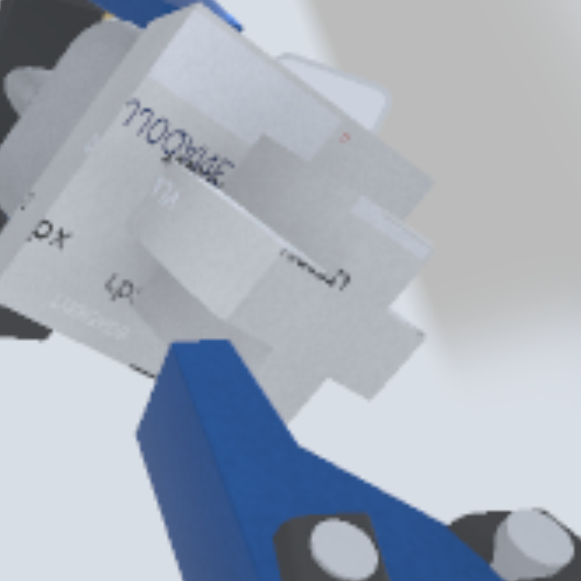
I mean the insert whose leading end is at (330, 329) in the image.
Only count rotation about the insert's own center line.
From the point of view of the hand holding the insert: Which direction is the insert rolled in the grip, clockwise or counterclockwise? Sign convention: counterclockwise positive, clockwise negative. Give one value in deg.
15.8
